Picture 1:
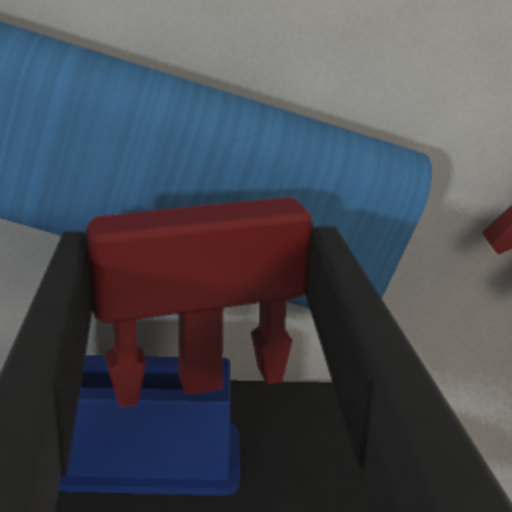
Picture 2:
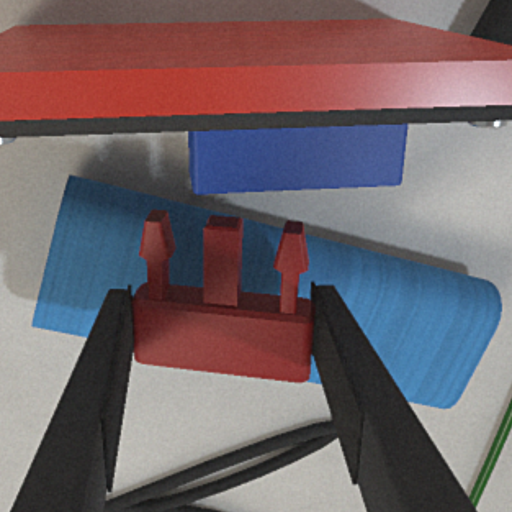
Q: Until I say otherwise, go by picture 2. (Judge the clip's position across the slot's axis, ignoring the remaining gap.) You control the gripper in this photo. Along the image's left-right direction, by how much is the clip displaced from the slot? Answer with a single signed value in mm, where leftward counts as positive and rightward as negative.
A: +13.3 mm
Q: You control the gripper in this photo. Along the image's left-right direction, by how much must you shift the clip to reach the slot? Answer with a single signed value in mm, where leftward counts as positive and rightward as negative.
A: -13.3 mm
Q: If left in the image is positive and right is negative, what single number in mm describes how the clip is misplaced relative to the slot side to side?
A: +13.3 mm
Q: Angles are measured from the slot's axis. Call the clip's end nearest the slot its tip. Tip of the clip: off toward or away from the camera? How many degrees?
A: Toward, 2°
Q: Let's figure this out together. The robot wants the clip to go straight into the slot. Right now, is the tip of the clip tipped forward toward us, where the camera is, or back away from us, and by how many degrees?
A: Forward toward us, 2 degrees.
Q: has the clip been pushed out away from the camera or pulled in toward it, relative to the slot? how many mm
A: pulled in toward the camera, 10.4 mm
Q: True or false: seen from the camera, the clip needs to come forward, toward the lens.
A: False
